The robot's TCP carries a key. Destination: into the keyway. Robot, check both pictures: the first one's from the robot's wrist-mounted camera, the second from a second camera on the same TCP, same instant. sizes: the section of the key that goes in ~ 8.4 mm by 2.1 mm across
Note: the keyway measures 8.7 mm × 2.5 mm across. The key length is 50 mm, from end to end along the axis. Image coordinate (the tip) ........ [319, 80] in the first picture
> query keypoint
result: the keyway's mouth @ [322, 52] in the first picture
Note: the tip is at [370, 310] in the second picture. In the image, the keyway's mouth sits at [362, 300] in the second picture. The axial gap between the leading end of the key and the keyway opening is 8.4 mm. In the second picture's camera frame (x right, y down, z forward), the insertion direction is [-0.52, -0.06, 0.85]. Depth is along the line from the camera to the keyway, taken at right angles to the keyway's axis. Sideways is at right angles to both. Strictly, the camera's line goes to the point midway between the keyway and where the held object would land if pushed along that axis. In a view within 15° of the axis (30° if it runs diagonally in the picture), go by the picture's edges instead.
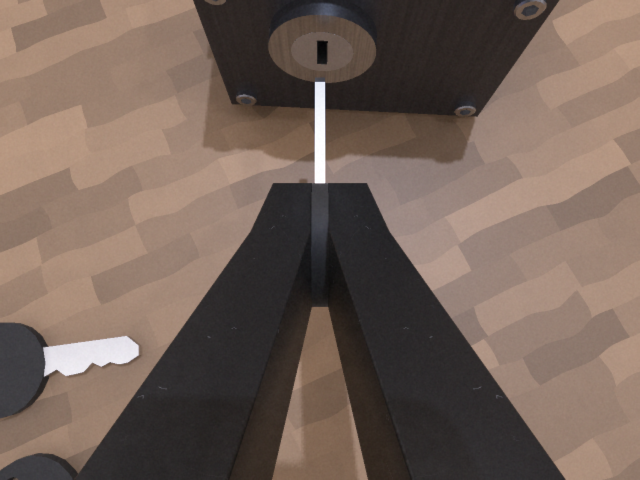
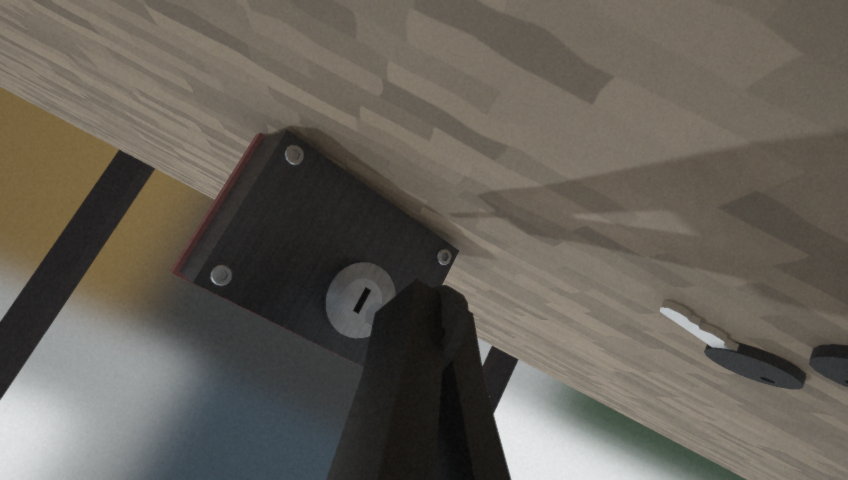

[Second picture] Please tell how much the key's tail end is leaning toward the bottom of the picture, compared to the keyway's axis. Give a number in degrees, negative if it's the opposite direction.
0
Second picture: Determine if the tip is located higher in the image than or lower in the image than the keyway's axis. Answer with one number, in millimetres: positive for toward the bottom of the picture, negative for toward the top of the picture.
2.0
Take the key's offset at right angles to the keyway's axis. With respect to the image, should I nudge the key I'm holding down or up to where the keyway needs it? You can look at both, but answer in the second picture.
up
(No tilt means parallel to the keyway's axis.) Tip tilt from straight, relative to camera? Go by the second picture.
3° away from the camera.
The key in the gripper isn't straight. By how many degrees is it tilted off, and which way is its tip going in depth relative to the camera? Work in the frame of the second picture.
3°, tip away from the camera
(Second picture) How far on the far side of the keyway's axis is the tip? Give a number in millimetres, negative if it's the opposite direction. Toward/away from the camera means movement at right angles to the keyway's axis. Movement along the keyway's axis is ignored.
-0.2
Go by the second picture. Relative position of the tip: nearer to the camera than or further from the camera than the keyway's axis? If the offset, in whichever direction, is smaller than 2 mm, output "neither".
neither
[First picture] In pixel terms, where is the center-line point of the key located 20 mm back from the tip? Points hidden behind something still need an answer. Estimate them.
[319, 165]
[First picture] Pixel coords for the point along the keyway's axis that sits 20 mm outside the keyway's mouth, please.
[317, 132]
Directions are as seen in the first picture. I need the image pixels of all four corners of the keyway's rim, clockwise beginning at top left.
[316, 40], [327, 40], [327, 64], [317, 63]
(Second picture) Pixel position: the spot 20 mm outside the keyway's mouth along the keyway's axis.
[390, 311]
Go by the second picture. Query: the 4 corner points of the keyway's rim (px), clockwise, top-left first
[365, 286], [371, 290], [358, 314], [352, 310]
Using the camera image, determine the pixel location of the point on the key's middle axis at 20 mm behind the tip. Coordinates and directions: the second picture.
[398, 320]
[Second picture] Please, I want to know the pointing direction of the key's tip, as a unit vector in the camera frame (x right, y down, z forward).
[-0.48, -0.03, 0.88]
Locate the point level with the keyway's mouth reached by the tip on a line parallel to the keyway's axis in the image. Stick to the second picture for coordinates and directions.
[359, 305]
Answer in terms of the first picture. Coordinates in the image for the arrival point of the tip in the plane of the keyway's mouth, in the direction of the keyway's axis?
[322, 47]
